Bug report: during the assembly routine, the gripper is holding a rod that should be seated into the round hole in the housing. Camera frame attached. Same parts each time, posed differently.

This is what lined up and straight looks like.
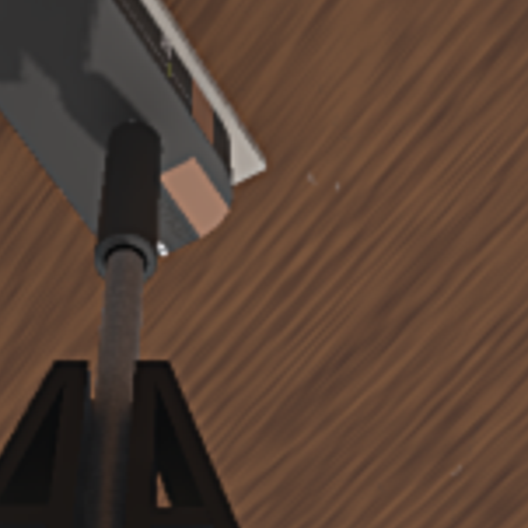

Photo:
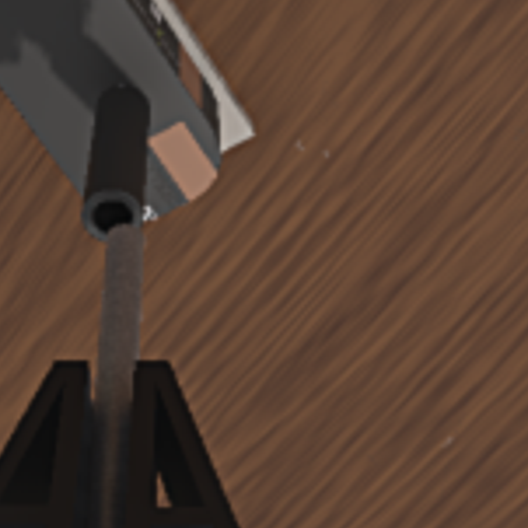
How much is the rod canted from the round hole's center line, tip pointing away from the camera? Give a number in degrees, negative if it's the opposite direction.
-8.3

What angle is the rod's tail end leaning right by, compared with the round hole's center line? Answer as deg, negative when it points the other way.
0.6
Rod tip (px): (125, 237)

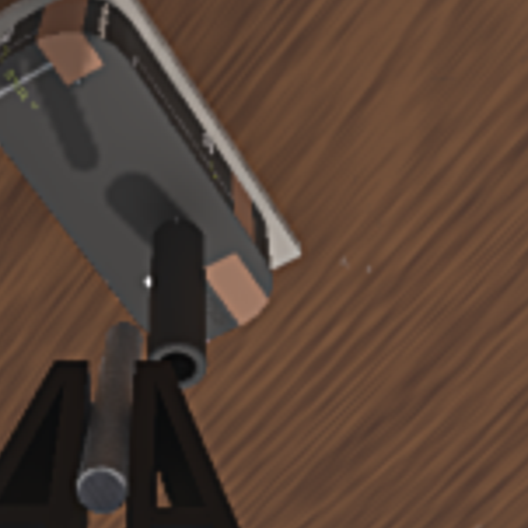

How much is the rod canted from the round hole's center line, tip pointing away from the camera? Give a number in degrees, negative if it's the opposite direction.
21.3
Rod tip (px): (124, 338)

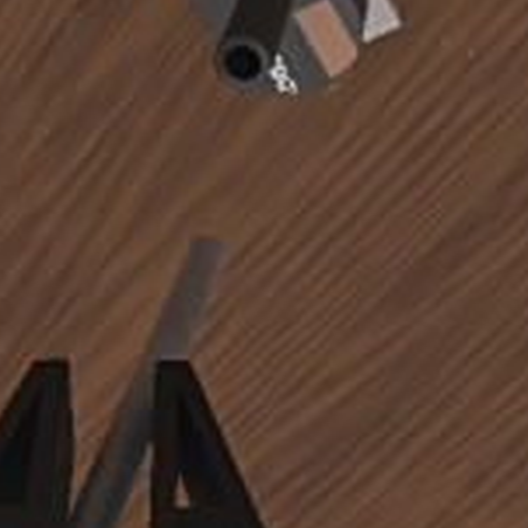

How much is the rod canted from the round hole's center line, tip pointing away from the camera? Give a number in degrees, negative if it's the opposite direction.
-6.1

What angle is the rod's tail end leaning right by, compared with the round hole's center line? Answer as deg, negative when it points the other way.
-2.8
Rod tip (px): (208, 249)

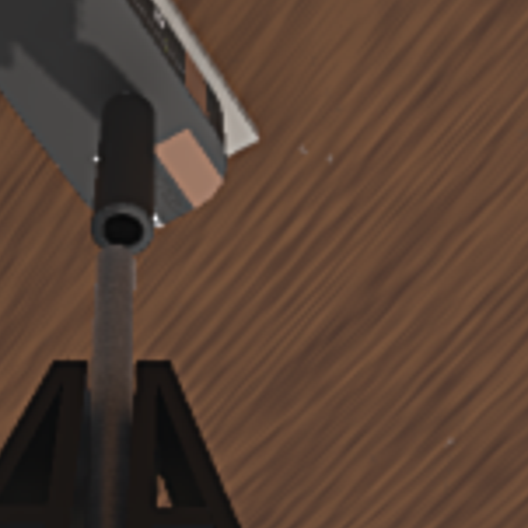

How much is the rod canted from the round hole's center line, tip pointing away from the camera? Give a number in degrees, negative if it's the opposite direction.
-0.8

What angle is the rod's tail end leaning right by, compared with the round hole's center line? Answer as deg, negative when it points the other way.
1.0
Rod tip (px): (115, 258)

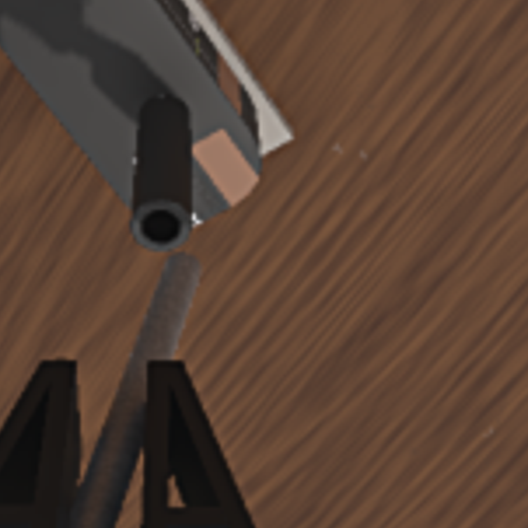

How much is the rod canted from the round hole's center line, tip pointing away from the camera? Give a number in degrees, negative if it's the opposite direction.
0.1

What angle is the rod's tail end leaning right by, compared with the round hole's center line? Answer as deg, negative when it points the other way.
-11.1
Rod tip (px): (183, 266)

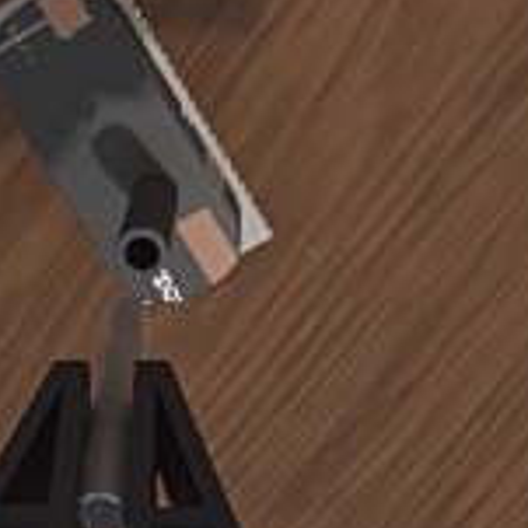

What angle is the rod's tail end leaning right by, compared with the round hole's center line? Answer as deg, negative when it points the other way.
1.9
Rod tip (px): (128, 313)

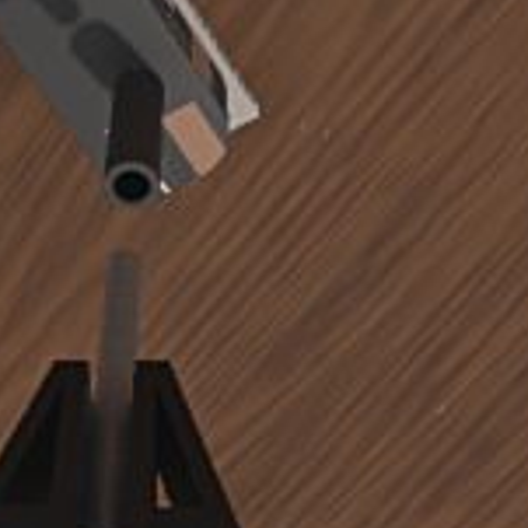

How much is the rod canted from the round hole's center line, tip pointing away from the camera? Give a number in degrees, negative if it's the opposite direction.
0.0

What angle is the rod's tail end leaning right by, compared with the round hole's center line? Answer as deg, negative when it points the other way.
-0.1
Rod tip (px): (125, 263)
